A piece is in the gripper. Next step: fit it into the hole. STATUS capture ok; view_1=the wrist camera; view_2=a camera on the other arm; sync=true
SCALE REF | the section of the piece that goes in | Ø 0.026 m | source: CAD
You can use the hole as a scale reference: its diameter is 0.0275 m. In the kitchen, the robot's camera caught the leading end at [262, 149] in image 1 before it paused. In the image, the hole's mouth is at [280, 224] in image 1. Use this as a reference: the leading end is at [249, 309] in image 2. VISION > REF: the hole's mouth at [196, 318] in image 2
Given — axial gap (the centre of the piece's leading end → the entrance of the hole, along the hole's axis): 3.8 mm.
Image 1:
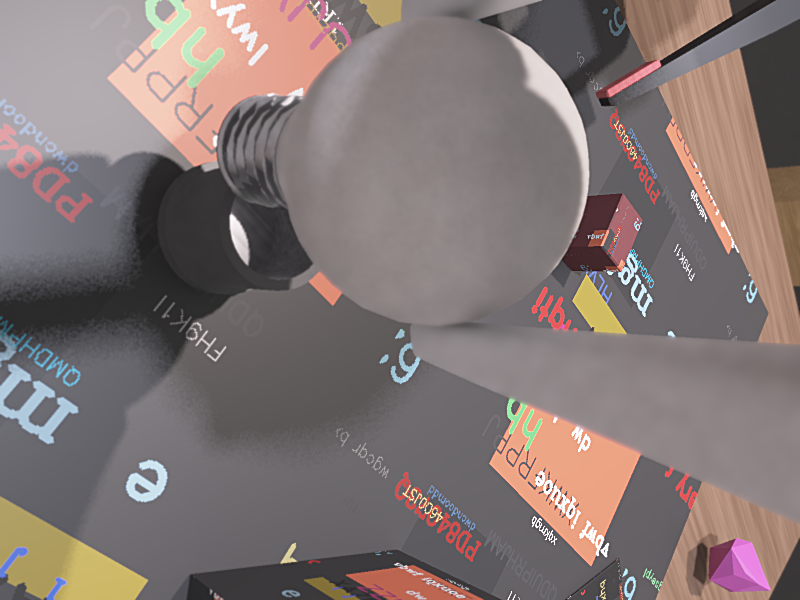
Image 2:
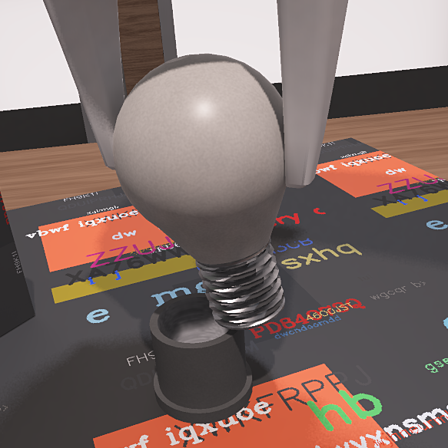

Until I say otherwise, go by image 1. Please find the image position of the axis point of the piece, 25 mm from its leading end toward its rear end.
[325, 159]

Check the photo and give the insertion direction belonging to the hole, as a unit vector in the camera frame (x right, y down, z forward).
[-0.65, -0.04, 0.76]

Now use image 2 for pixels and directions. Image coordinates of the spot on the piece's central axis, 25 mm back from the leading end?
[231, 246]

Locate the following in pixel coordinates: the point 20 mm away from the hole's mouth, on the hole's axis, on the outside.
[190, 269]

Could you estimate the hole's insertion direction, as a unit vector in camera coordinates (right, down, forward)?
[0.09, 0.86, 0.49]

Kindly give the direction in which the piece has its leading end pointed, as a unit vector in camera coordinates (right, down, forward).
[0.28, 0.86, 0.43]

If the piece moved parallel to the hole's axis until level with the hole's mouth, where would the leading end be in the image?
[250, 318]

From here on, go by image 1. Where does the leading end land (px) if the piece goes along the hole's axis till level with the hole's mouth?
[254, 151]

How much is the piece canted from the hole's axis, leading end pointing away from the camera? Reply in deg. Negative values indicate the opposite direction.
-1

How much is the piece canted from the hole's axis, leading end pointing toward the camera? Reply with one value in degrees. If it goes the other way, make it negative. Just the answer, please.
1

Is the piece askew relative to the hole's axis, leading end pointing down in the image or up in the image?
Up

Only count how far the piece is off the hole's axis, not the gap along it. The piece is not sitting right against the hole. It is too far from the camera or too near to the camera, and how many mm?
Too near to the camera, by 3.8 mm.

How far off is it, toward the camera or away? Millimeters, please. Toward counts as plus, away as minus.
+3.8 mm

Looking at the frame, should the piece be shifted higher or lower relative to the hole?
Lower

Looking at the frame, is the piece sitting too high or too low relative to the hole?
Too high
